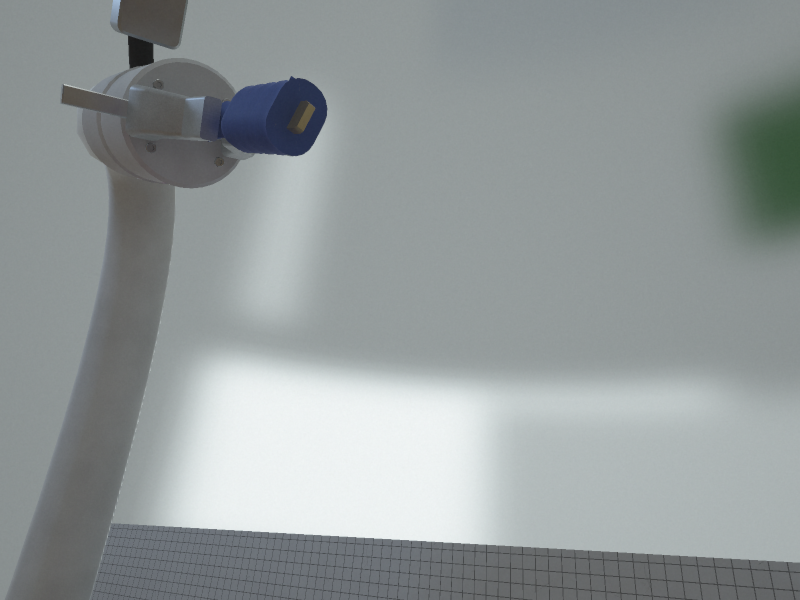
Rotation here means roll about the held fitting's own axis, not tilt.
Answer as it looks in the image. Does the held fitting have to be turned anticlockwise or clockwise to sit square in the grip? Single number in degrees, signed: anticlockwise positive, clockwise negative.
21
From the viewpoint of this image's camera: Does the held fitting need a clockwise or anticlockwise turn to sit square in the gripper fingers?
anticlockwise
